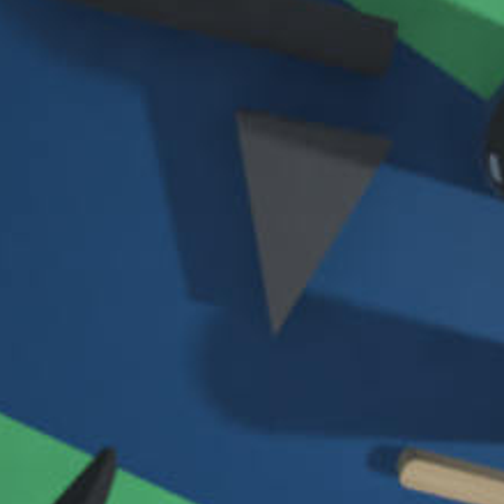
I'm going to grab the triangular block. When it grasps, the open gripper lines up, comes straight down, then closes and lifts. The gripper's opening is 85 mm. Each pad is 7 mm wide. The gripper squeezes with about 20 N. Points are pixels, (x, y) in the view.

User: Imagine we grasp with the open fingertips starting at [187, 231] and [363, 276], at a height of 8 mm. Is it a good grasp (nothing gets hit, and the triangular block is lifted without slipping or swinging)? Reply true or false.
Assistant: true
